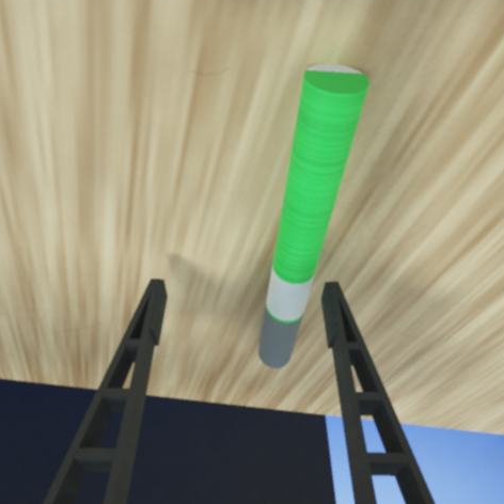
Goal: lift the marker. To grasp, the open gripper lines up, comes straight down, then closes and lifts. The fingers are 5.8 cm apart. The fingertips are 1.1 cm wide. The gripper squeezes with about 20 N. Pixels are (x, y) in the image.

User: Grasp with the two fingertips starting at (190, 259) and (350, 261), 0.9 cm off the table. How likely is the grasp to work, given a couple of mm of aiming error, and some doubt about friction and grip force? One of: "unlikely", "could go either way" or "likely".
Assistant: could go either way
